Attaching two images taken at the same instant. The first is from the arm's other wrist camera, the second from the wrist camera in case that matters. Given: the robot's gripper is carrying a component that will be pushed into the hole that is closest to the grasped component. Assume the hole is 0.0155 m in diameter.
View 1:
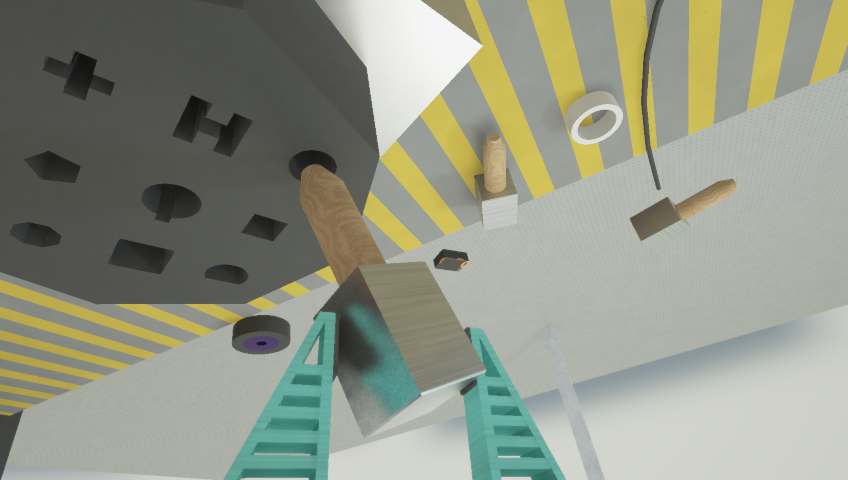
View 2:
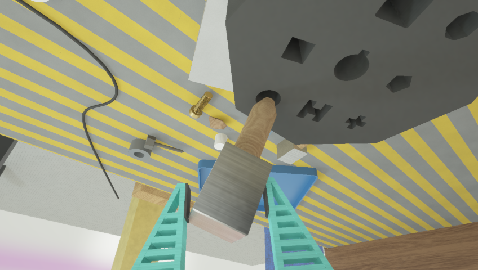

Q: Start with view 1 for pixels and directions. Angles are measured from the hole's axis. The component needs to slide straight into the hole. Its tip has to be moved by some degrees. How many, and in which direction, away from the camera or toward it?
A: 3 degrees, away from the camera.
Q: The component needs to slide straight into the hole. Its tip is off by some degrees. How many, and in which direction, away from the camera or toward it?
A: 3 degrees, toward the camera.
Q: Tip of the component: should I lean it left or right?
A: Right.
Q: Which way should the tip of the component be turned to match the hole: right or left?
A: Right
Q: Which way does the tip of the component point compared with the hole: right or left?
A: Left
